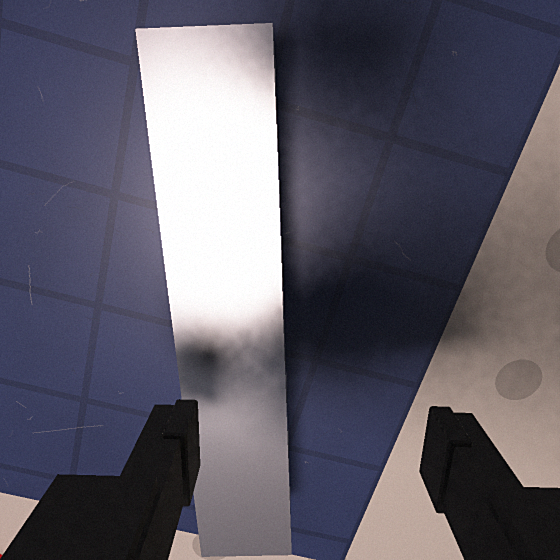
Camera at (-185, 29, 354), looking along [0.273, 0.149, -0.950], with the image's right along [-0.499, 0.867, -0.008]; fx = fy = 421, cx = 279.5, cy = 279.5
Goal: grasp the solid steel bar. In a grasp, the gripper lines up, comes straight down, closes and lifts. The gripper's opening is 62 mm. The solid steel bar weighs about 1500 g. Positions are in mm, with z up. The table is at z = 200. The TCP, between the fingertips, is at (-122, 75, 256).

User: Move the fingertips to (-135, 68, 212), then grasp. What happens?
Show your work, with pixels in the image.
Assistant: Open fingertips: (221, 319) and (390, 324)
Their height above the table: 12 mm
Way in: a finger hits the solid steel bar at (212, 370).
Answer: A finger hits the solid steel bar on the way in.

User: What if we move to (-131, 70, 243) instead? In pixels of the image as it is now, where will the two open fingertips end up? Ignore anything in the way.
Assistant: (206, 374) and (413, 380)

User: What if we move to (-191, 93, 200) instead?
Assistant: (359, 215) and (529, 220)

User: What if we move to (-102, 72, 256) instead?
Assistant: (160, 477) and (375, 483)
